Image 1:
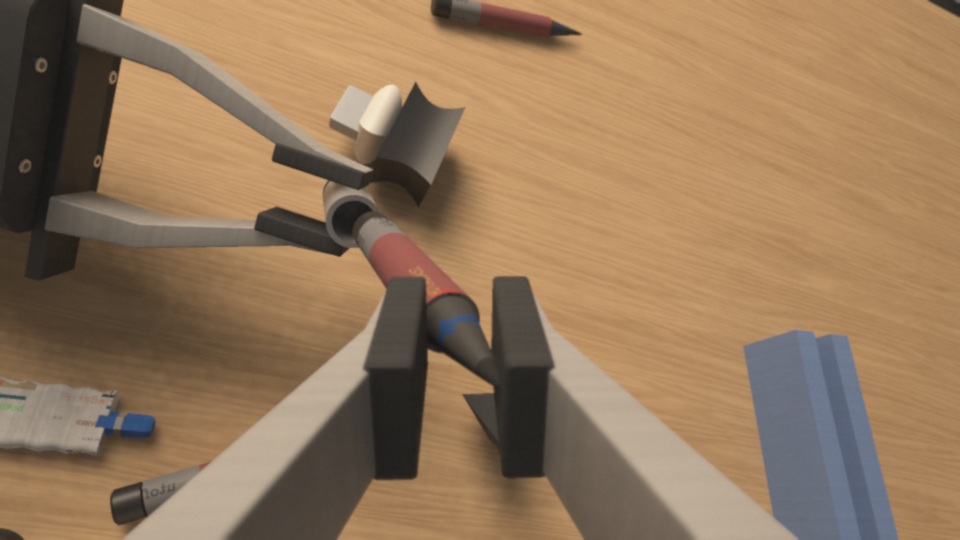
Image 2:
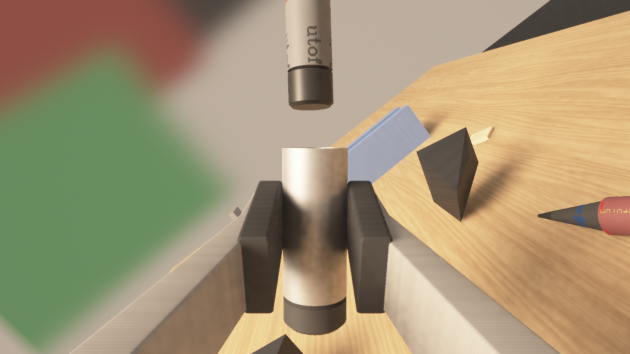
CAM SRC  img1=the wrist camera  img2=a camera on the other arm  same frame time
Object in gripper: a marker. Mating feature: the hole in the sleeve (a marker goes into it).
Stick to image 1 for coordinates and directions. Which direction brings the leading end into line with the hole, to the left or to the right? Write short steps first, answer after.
Leading end at [372, 230], hole at [354, 221]
Gap along the axis ≈ 12.0 mm
Pushed straight in, it lands at [369, 222]
Its miss has a component of 14.9 px to the right
Scale that way ≈ 2.91 px/mm
Offset = 14.9 / 2.91 = 5.1 mm
Final answer: left
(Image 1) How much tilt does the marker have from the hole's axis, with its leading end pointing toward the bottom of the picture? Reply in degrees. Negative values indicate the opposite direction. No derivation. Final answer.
0
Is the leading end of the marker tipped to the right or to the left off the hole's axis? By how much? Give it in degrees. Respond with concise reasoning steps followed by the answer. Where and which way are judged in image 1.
Leading end at [372, 230]
50 mm back along its center line: [410, 276]
If it were straight, that would be at [393, 279]
The difference has a component of 17.3 px to the right
At about 3.98 px/mm, that's 17.3 / 3.98 = 4.3 mm
Its tail end leans asin(4.3 / 50) = 5° that way, so its leading end points to the left
Final answer: left, 5 degrees
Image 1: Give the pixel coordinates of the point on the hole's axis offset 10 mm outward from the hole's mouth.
[356, 228]
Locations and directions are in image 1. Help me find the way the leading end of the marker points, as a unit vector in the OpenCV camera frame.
[-0.36, -0.29, 0.89]
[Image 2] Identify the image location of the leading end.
[311, 107]
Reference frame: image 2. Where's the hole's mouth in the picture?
[315, 147]
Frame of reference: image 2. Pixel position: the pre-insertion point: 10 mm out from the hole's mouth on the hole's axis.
[315, 112]
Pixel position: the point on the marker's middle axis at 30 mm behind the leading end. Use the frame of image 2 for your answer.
[307, 6]
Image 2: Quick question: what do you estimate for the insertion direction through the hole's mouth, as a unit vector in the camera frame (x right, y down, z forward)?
[0.00, 1.00, 0.10]
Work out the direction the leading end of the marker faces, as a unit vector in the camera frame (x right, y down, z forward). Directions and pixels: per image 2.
[0.03, 1.00, 0.02]
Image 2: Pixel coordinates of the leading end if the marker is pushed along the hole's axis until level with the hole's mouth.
[311, 147]
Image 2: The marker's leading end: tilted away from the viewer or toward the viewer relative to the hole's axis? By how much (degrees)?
toward, 5 degrees
